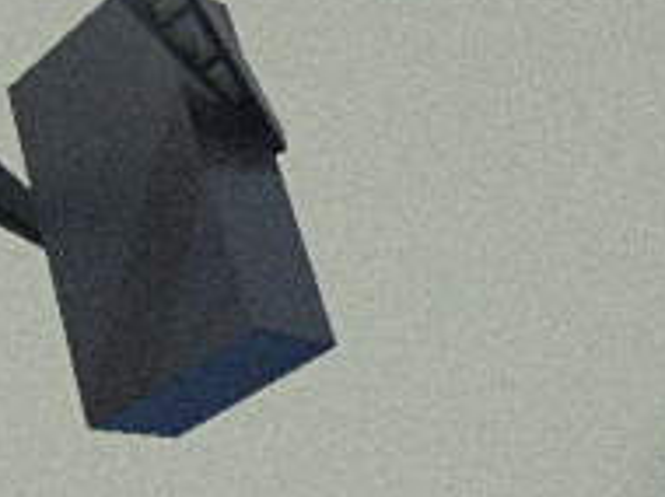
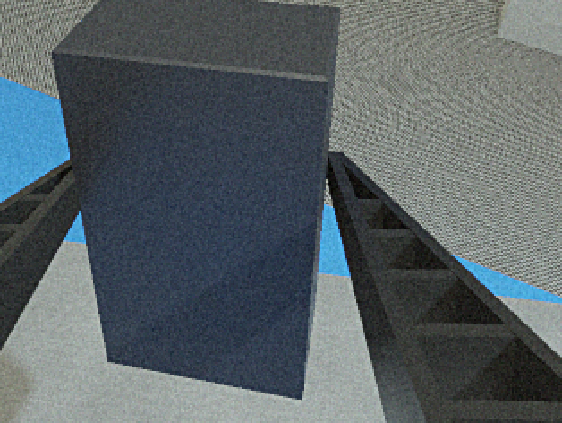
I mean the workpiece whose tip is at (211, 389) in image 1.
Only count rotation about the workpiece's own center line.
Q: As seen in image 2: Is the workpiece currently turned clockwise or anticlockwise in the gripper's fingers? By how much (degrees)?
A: 10.5 deg clockwise
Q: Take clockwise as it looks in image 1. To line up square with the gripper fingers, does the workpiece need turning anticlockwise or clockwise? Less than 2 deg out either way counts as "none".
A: clockwise
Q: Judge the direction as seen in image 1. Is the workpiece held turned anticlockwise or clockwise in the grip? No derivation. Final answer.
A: anticlockwise
